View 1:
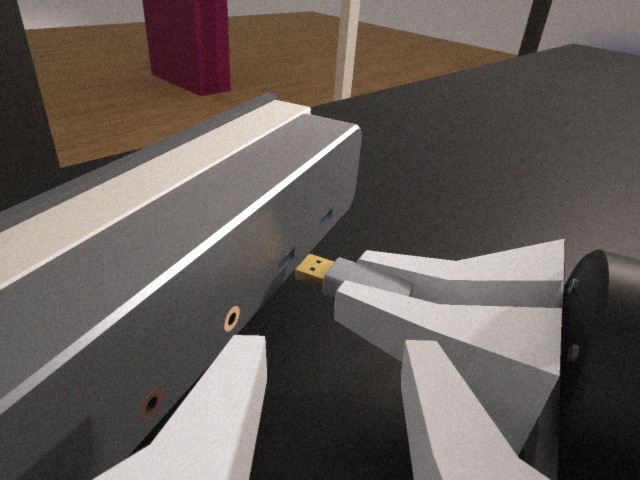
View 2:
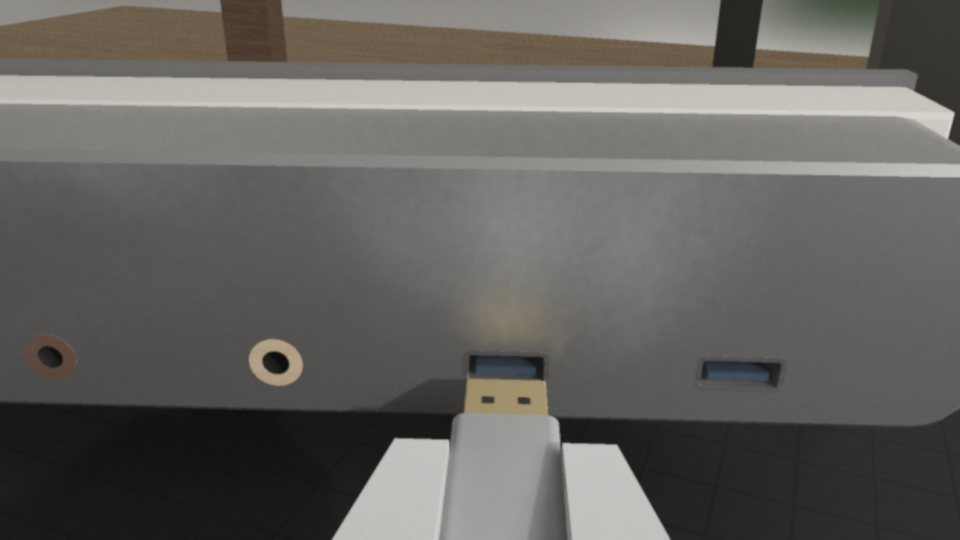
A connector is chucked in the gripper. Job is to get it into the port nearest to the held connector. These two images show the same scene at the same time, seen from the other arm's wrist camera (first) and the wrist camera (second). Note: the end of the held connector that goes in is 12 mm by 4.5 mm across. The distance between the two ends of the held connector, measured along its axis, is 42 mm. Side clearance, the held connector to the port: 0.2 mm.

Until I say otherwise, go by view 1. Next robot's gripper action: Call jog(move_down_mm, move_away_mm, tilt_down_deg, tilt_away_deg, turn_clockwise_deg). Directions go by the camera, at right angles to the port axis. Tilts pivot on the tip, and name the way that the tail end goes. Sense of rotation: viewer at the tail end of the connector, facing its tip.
jog(0.1, -0.1, 0, 0, 0)
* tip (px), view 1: [301, 265]
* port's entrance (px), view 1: [286, 260]
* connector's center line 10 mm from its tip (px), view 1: [325, 273]
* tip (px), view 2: [506, 391]
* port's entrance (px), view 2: [505, 368]
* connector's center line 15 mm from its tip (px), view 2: [504, 452]
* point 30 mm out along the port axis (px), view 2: [502, 494]
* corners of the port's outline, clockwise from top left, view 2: [467, 354], [544, 356], [543, 382], [467, 380]
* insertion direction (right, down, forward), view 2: [0.04, -0.43, 0.90]
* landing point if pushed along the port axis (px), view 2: [506, 368]
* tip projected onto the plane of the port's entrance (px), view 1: [286, 260]
